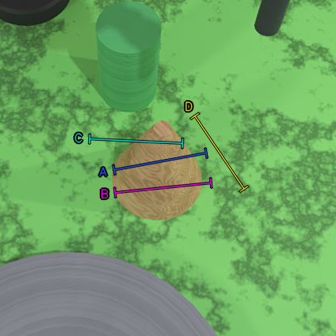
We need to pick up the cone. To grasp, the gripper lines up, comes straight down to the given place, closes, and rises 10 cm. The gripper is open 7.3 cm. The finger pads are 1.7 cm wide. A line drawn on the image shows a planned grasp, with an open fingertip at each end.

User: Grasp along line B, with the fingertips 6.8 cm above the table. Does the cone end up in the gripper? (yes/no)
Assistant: no
